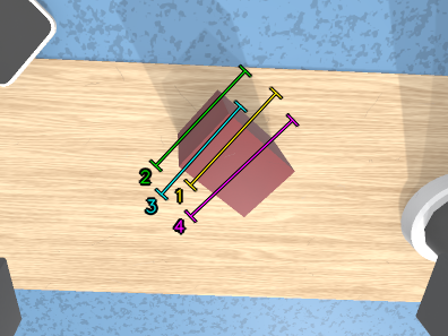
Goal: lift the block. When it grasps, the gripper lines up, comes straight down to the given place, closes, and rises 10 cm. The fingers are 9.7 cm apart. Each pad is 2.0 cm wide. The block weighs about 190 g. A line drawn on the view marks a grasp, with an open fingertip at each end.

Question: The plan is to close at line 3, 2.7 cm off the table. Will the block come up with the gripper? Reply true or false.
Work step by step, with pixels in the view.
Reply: Open fingertips: [161, 194] and [240, 106]
Way in: clear.
The fingers overlap it by 4.0 cm from their tips.
Width at the pads: 5.0 cm
Once gripped, the pads press on it head-on.
Weight: about 190 g
Center of mass: [230, 150], 1.6 cm horizontally from the middle of where it's gripped
The pads can hold that.
Answer: true
